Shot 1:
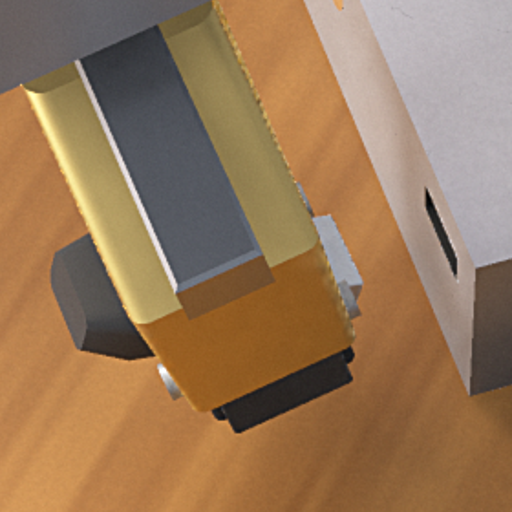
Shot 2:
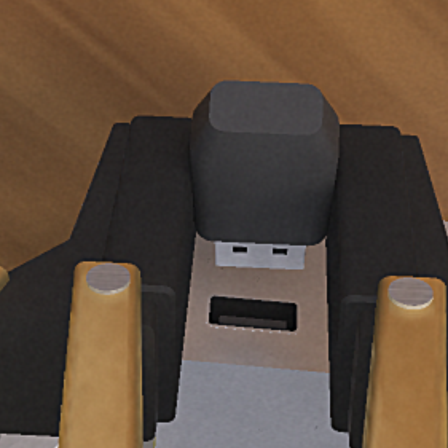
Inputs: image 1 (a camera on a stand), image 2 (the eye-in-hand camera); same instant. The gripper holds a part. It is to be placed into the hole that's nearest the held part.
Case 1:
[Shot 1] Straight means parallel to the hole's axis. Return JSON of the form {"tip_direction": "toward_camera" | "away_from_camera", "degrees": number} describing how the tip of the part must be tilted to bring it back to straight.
{"tip_direction": "toward_camera", "degrees": 14.2}
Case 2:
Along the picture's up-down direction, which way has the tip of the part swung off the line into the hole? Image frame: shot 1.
Downward
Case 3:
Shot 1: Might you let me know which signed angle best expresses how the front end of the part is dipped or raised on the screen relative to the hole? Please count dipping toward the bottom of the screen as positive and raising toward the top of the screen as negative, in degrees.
+6.1°
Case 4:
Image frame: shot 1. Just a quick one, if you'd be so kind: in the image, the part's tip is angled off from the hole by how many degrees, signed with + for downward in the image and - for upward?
+6.1°
